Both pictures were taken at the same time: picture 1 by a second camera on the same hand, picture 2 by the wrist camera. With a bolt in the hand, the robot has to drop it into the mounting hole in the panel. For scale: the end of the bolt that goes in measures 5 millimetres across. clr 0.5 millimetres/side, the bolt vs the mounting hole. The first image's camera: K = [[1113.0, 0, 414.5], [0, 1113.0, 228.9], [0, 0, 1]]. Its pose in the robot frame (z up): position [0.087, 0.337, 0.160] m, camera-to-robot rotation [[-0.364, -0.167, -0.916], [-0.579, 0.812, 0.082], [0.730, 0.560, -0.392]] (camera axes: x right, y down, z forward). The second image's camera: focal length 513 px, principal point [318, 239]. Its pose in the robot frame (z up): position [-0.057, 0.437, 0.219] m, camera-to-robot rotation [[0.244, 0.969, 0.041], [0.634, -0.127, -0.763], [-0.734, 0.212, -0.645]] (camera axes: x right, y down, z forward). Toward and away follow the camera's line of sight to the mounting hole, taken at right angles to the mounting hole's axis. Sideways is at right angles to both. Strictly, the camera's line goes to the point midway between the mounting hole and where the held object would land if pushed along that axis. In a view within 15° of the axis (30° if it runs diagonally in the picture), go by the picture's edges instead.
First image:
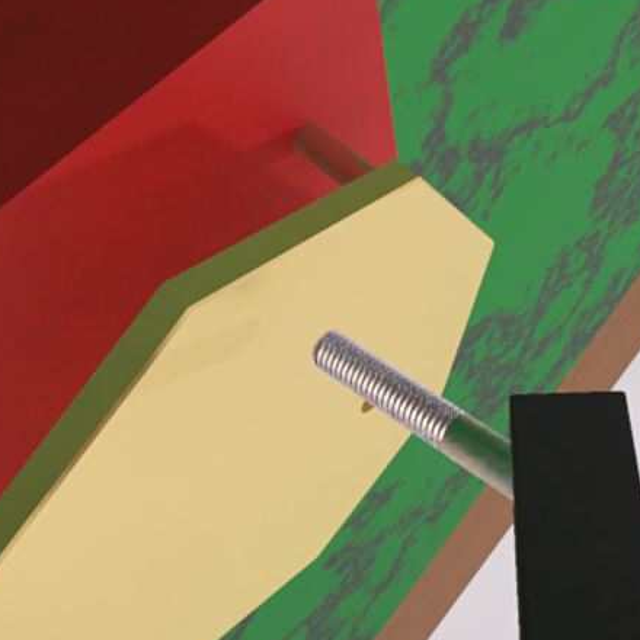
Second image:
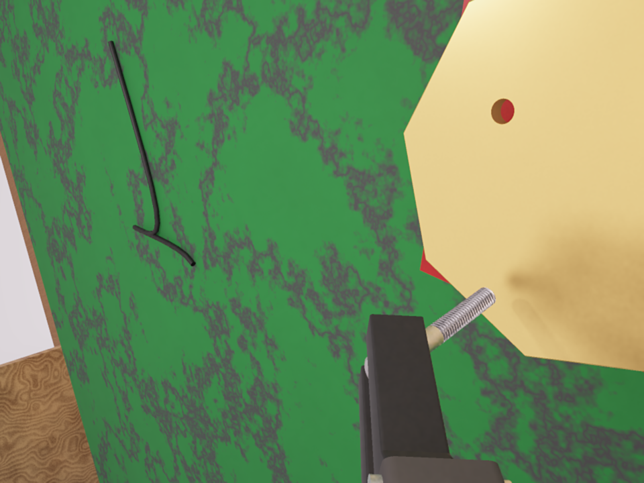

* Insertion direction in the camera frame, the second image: [0.73, -0.21, 0.65]
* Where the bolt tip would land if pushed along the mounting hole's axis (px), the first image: [284, 312]
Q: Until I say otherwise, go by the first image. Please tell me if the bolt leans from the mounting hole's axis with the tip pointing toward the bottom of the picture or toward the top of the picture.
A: Down
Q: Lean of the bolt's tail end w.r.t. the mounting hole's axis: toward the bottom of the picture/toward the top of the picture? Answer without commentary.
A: Up
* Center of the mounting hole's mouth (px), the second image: [502, 111]
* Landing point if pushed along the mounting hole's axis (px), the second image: [501, 288]
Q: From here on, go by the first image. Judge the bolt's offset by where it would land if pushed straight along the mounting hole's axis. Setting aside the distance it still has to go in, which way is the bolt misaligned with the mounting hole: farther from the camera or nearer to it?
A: Nearer
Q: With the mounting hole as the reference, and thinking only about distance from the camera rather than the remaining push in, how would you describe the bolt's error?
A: Closer to the camera than the target
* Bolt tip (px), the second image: [487, 295]
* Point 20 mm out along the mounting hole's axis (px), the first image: [472, 482]
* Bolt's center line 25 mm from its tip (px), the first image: [493, 458]
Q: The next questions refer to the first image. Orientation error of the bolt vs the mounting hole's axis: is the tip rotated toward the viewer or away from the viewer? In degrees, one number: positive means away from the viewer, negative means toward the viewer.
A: 12
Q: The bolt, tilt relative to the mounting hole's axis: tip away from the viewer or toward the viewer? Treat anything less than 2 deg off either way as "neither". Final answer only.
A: Away
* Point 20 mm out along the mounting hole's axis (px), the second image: [454, 116]
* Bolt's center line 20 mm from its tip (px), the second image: [434, 335]
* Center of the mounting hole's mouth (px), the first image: [374, 397]
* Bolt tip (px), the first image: [325, 347]
